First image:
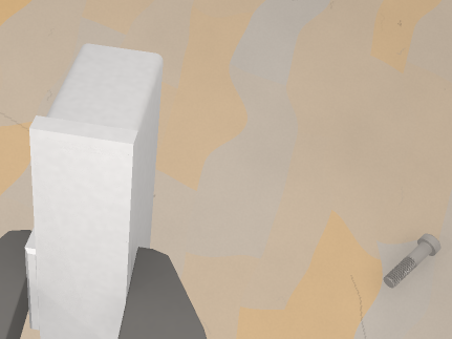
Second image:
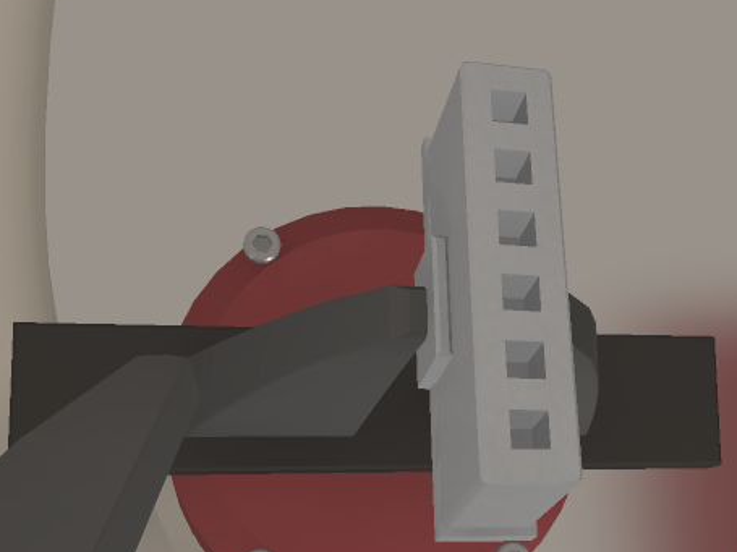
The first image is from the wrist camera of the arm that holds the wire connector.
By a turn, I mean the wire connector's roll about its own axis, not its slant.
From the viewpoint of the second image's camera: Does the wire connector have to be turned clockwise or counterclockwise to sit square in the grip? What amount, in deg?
Counterclockwise, 1°

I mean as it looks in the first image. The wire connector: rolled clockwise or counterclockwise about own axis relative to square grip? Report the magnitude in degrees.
Counterclockwise, 1°

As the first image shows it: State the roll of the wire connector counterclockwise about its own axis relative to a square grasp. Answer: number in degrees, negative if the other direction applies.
1

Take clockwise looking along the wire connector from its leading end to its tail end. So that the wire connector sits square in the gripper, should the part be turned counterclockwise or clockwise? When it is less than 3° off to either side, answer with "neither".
neither
